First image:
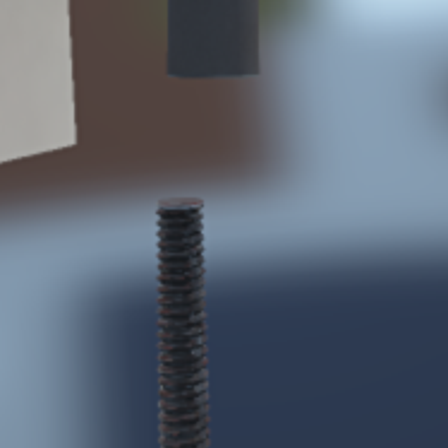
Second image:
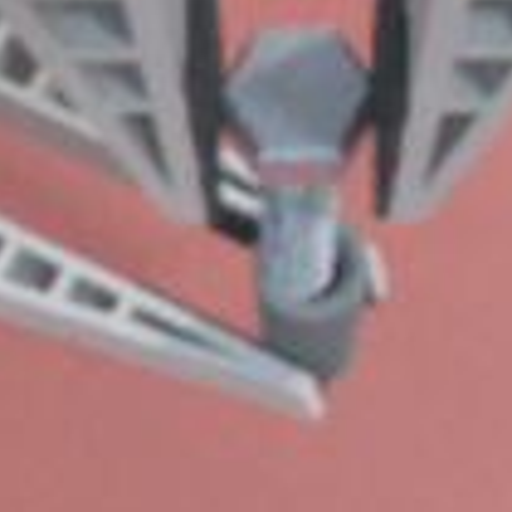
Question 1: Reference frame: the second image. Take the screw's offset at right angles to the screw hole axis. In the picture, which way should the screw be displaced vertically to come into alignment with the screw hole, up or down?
Up

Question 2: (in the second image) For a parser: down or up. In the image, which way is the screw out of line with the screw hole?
down

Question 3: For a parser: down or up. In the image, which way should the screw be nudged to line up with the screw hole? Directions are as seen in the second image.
up

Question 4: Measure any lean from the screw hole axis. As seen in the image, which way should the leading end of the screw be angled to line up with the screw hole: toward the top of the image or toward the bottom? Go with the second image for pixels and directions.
top

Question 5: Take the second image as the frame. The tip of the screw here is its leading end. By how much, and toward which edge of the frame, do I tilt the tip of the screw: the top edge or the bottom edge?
2° toward the top edge

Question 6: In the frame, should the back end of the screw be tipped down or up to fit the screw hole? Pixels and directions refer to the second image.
down

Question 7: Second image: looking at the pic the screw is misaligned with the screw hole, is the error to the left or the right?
to the left

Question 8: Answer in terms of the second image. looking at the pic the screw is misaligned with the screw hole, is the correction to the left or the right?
to the right

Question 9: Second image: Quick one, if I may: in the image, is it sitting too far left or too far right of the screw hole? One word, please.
left
